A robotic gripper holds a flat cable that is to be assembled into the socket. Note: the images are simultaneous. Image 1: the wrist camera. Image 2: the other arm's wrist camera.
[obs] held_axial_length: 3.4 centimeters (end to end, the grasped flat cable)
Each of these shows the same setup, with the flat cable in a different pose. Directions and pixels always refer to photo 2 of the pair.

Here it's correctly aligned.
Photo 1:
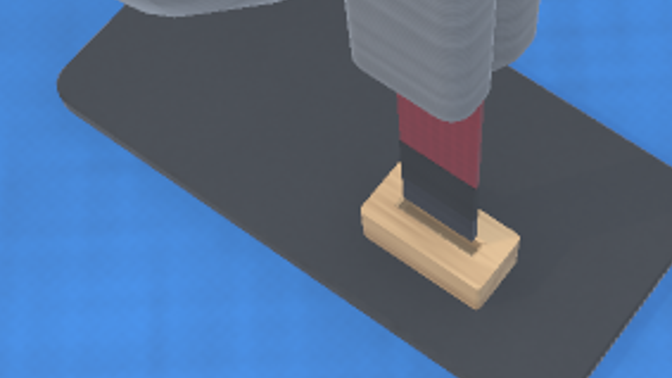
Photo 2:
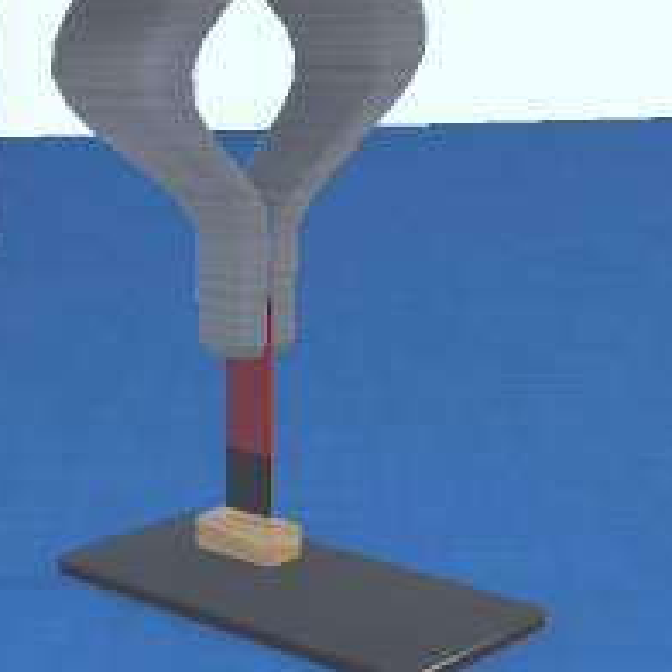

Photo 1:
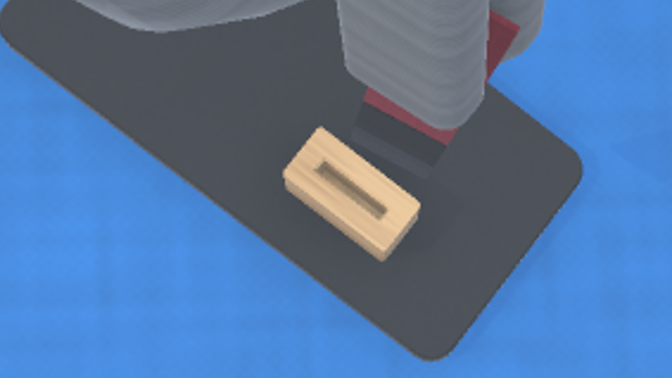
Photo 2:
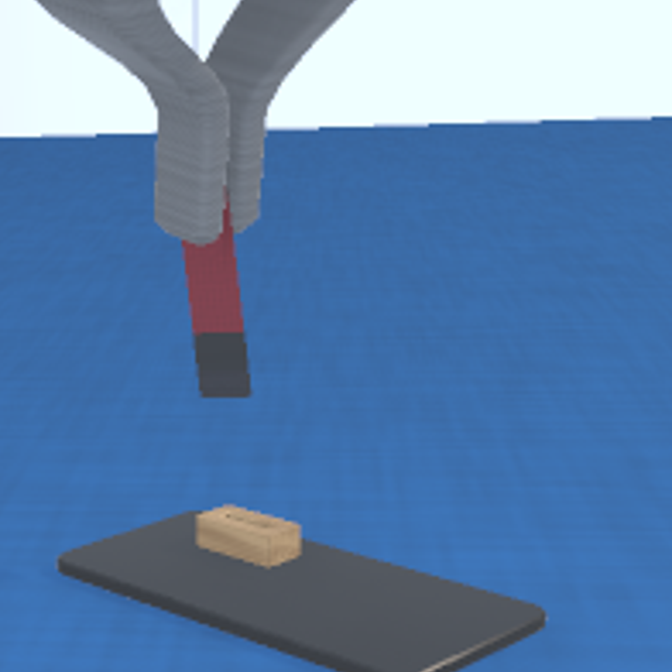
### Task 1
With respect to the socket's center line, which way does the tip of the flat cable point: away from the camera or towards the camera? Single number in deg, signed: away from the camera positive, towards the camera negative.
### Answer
-1.9
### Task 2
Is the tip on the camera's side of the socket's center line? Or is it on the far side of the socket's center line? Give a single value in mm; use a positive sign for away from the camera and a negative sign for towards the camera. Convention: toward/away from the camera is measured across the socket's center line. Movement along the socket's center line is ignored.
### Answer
3.2
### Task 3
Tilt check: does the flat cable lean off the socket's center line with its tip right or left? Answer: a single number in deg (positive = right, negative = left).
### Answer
6.7
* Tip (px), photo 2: (225, 396)

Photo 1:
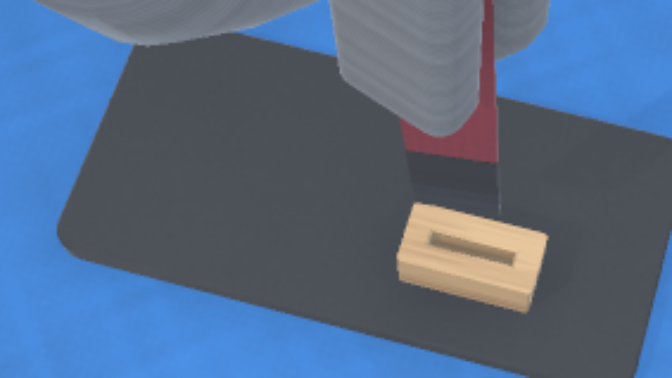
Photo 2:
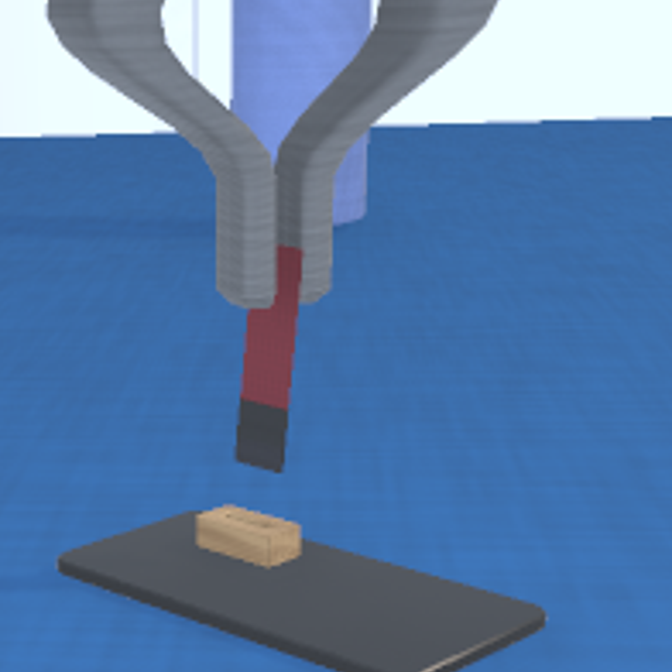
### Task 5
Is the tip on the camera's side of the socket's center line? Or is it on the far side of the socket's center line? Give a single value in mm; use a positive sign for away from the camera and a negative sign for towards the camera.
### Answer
-0.7
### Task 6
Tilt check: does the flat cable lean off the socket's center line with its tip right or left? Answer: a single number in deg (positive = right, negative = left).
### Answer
-4.5
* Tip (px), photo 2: (258, 466)

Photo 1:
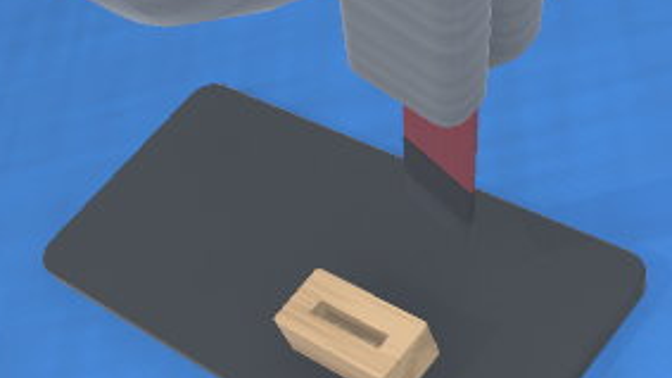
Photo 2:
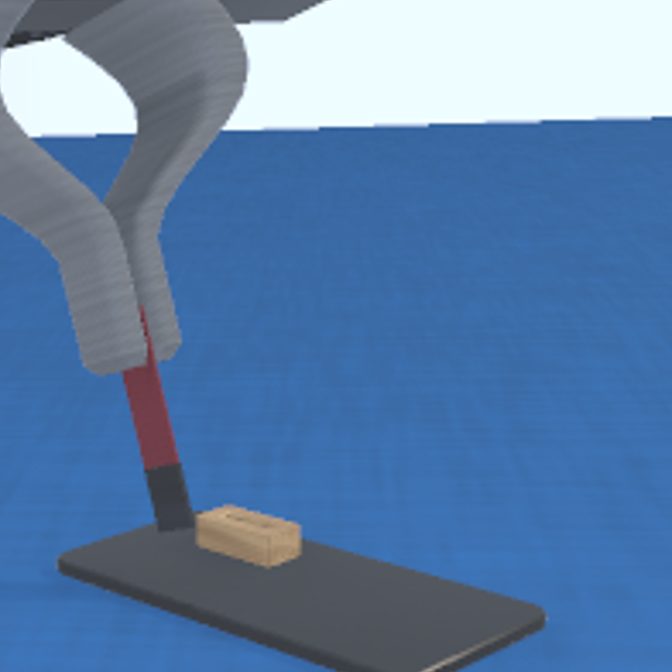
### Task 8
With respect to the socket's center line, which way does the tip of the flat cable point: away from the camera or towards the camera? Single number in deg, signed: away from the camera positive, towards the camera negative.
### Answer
-14.3
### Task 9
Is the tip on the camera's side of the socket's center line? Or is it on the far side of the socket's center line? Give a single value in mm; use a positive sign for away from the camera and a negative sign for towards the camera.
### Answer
-9.2
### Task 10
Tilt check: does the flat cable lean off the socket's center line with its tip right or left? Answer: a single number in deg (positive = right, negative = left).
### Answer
12.9
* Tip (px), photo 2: (177, 529)

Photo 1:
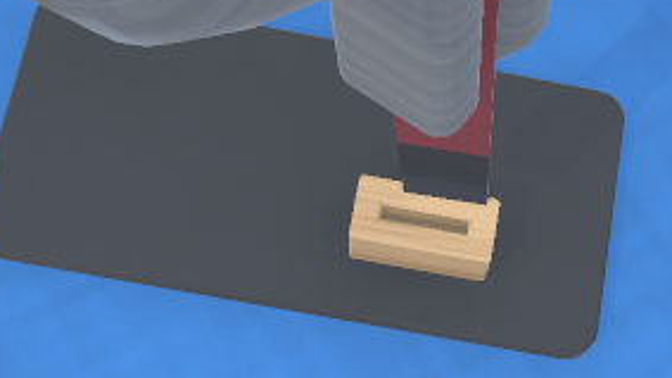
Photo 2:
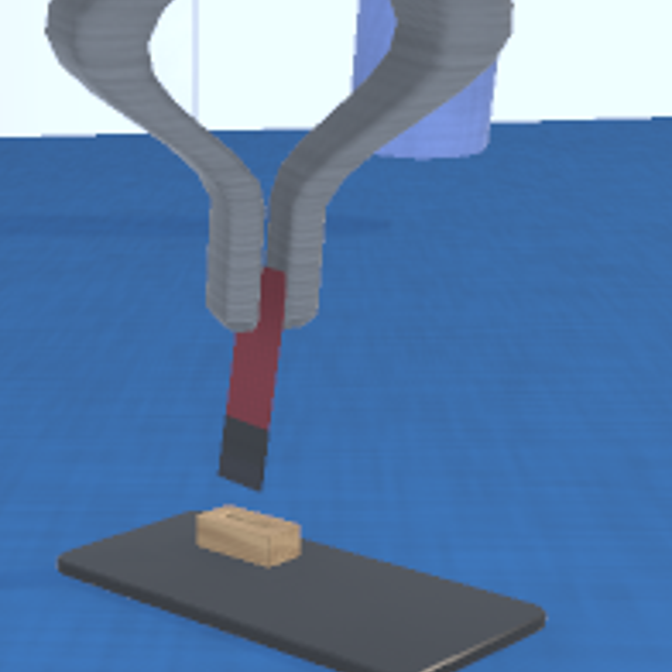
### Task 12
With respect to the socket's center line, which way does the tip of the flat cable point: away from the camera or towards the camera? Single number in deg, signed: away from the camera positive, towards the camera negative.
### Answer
1.3
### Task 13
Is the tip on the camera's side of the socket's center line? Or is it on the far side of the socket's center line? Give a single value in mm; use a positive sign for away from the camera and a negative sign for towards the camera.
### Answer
1.1
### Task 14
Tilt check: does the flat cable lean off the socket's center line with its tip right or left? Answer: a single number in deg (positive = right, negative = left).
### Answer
-6.6
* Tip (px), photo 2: (239, 483)

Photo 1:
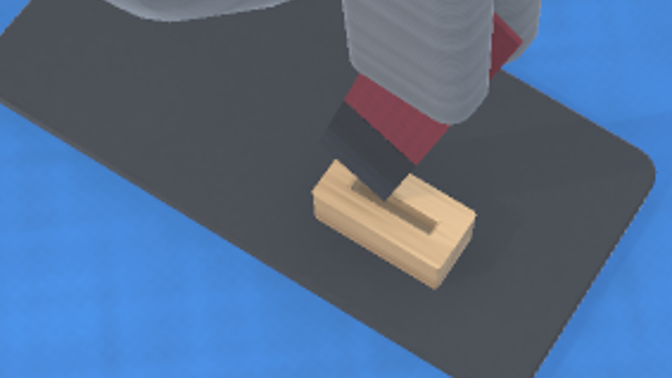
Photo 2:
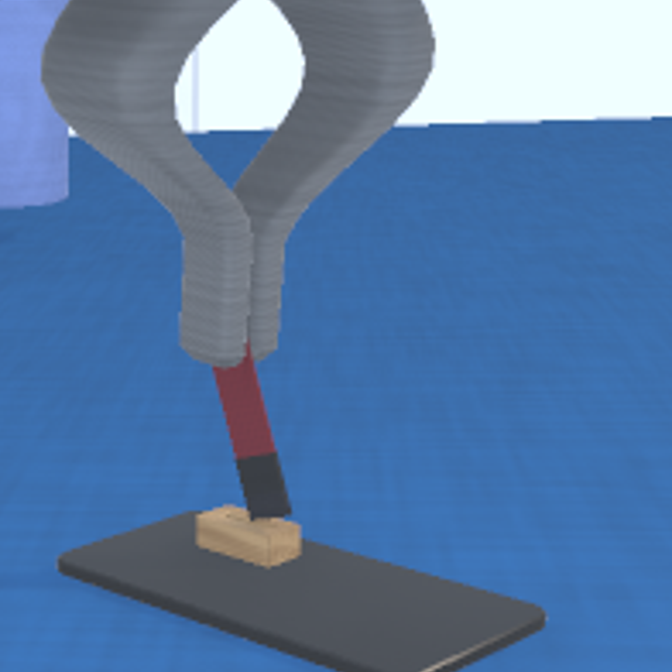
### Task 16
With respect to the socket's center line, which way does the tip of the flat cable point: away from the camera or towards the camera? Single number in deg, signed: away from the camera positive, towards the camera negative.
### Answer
-11.1
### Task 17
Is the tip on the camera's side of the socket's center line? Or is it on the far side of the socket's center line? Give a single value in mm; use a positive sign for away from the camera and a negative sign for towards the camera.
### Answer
-3.5
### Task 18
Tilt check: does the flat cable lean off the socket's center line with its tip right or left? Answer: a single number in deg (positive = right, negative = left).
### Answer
14.5
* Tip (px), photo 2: (271, 517)
